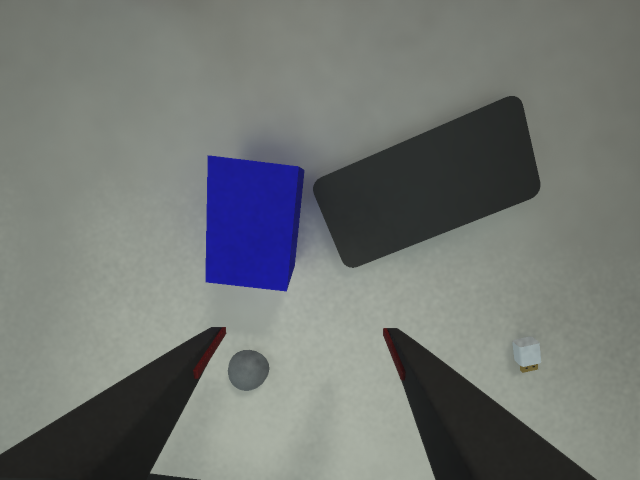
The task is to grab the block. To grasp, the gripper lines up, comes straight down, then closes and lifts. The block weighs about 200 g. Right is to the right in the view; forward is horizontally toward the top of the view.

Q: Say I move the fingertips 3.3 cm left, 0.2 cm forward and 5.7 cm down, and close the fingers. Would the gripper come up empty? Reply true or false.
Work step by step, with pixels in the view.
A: Open fingertips: (211, 287) and (325, 288)
Their height above the table: 1.5 cm
Way in: clear.
Between the pads: nothing. They close 1.1 cm to the side of it.
Answer: true

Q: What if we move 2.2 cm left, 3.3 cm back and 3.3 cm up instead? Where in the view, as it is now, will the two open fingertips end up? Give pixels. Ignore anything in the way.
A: (164, 426) and (350, 428)

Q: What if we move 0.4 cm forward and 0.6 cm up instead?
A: (221, 329) and (385, 330)

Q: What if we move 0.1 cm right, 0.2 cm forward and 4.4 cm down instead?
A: (248, 295) and (371, 295)

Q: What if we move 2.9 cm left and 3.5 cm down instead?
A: (203, 302) and (331, 303)

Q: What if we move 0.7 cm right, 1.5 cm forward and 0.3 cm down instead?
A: (238, 303) and (395, 304)

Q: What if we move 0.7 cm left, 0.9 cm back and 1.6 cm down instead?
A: (226, 328) and (366, 329)

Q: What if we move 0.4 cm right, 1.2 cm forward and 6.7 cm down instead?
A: (258, 271) and (369, 272)

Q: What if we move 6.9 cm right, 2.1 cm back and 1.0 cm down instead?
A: (340, 349) and (484, 350)
